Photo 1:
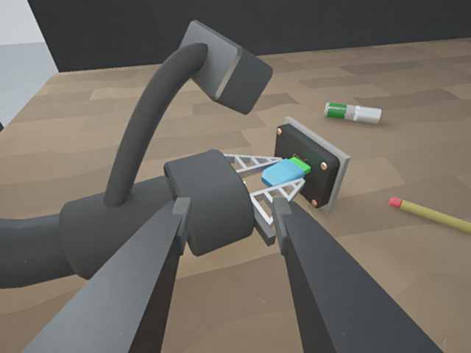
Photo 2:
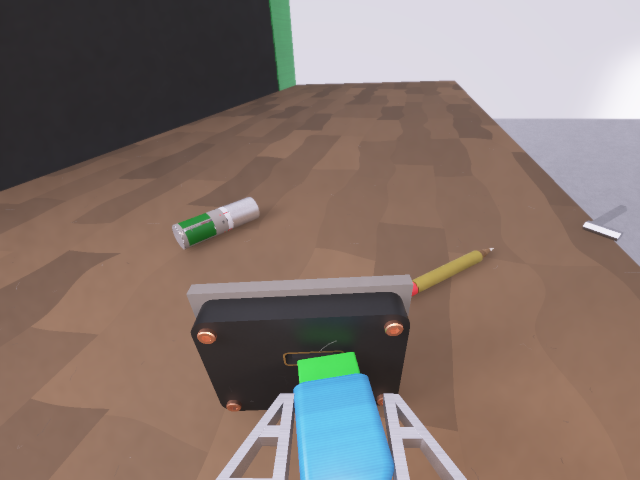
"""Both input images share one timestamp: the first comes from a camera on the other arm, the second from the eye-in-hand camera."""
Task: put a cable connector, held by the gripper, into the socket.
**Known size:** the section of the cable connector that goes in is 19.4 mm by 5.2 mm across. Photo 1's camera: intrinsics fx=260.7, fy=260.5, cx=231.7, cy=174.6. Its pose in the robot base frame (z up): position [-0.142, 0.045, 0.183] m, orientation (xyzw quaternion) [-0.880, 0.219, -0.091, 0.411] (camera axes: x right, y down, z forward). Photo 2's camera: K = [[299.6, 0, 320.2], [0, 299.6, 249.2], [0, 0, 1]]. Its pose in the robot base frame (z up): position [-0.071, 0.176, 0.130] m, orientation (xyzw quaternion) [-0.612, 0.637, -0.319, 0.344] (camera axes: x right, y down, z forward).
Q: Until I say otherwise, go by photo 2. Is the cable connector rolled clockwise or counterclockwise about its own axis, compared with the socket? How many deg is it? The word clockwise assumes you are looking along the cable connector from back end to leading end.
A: 0°
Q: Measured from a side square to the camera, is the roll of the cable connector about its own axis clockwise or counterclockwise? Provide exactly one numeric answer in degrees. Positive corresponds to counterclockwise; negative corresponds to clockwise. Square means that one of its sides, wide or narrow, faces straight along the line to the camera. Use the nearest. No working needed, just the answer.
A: -4
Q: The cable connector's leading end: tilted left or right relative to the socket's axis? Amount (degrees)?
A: left, 8°
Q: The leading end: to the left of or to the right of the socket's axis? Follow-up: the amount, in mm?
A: right, 4.2 mm
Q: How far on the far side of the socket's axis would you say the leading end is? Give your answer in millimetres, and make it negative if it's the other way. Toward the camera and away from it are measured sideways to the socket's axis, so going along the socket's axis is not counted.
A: -2.5
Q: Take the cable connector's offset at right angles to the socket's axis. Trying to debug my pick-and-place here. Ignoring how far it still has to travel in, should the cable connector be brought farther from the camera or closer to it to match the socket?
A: Farther
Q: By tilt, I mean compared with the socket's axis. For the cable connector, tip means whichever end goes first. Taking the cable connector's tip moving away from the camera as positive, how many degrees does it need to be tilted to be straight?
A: 2°
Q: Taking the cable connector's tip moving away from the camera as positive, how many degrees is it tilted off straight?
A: -2°
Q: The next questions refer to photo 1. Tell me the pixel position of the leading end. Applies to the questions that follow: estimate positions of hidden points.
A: [302, 164]
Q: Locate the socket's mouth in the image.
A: [300, 162]
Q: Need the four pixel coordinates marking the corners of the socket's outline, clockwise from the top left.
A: [294, 154], [308, 166], [307, 171], [293, 159]
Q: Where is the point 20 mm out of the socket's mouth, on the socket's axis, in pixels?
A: [282, 169]
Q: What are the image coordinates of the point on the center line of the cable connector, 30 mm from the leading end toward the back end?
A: [276, 178]
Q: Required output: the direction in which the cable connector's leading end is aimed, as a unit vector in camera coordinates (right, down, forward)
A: [0.82, -0.41, 0.41]
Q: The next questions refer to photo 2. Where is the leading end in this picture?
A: [326, 359]
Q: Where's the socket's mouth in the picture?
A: [314, 358]
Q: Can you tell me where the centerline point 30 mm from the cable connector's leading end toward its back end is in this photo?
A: [345, 461]
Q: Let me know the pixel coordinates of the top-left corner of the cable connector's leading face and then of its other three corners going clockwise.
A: [297, 359], [354, 350], [354, 360], [298, 368]
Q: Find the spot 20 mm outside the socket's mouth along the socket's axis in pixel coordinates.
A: [313, 416]
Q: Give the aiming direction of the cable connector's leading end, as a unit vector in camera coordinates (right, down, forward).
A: [-0.15, -0.57, 0.81]
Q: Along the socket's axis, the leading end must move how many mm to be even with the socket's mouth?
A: 2.6 mm
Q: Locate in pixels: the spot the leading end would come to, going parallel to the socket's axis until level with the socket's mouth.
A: [326, 353]
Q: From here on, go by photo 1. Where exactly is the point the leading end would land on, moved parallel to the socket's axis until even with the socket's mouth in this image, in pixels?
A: [304, 163]
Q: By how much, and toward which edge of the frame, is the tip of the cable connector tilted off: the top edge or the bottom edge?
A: 7° toward the top edge
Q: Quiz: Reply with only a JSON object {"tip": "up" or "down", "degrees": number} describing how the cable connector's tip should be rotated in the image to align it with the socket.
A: {"tip": "down", "degrees": 7}
